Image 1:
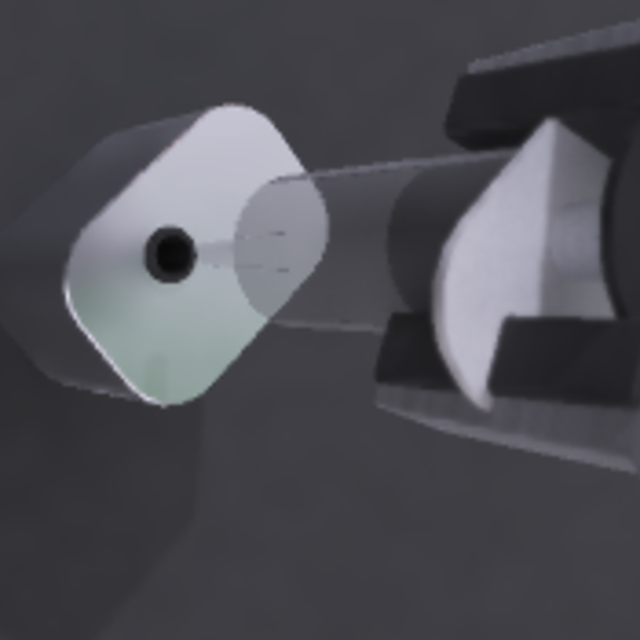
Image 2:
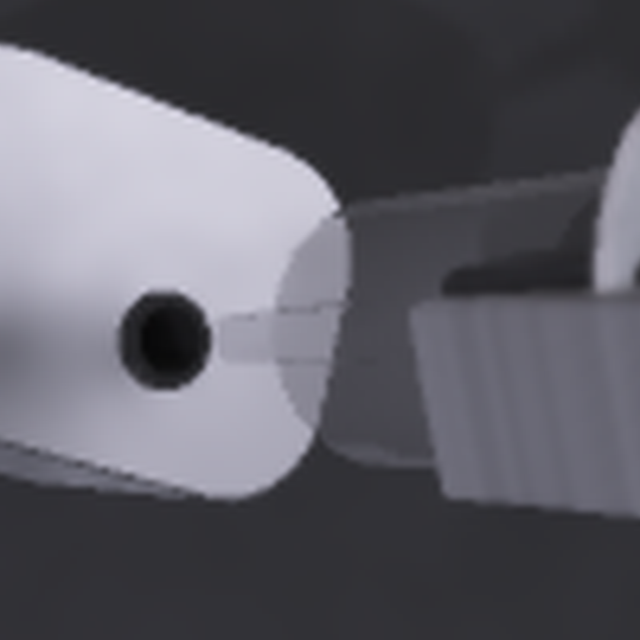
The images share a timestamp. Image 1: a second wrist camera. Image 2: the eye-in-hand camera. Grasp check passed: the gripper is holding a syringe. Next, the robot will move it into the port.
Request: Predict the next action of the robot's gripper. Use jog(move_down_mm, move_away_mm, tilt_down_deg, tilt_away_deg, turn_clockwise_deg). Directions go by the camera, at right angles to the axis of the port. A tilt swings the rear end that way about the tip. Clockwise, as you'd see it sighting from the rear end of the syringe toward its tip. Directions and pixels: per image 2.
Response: jog(0.0, 0.0, 0, 0, 0)
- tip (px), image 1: (208, 253)
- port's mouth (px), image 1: (173, 255)
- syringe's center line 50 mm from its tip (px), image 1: (412, 247)
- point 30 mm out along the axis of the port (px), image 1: (270, 251)
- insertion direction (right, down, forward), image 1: [-0.73, 0.03, 0.68]
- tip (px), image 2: (231, 338)
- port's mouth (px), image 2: (170, 340)
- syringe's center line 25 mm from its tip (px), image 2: (386, 332)
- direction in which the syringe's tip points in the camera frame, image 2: [-0.73, 0.03, 0.68]
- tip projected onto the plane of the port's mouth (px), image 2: (170, 340)
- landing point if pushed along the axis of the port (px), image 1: (173, 255)
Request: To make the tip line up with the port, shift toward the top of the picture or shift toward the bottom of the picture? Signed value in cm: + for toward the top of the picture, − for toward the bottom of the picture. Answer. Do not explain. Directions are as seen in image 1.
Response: 0.0
